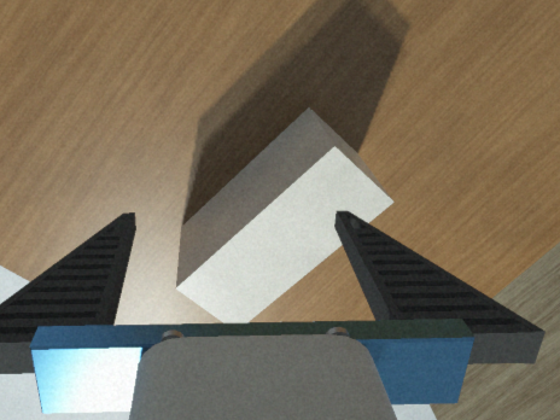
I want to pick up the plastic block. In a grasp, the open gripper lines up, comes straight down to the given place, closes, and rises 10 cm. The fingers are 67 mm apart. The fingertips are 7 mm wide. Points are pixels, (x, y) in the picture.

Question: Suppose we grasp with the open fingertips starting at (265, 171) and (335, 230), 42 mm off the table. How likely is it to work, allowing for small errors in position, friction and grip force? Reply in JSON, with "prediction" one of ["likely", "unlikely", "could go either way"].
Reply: {"prediction": "likely"}
